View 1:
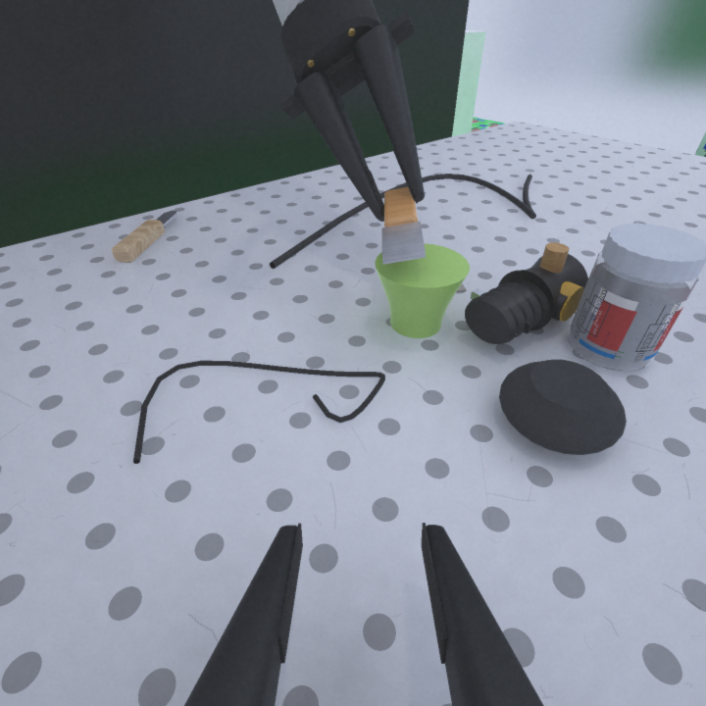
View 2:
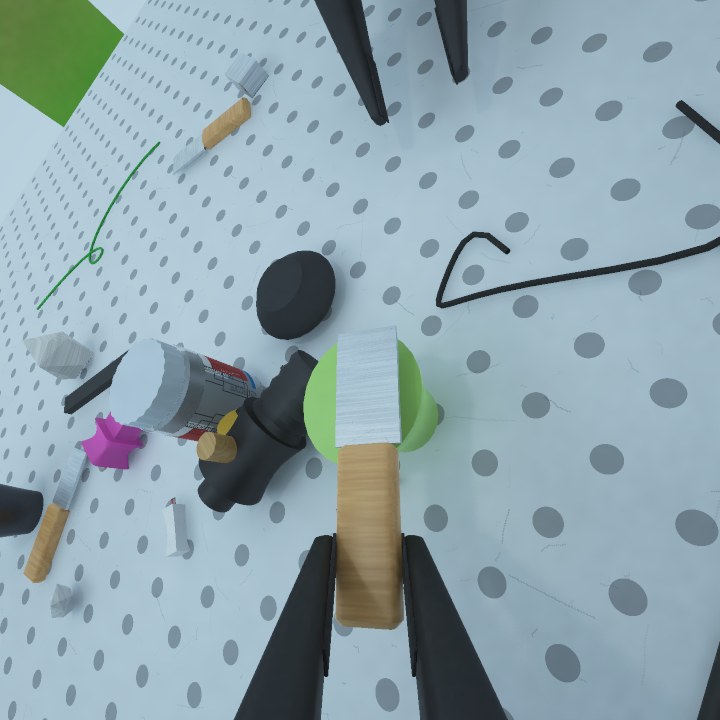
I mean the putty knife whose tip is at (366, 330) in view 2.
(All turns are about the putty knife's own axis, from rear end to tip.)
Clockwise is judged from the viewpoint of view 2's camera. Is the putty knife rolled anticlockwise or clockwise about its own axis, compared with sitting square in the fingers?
Anticlockwise
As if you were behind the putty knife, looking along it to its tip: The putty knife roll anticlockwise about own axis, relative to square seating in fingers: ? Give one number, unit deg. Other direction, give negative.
19
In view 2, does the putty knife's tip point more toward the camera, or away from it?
Away
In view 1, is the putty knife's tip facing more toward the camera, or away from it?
Toward
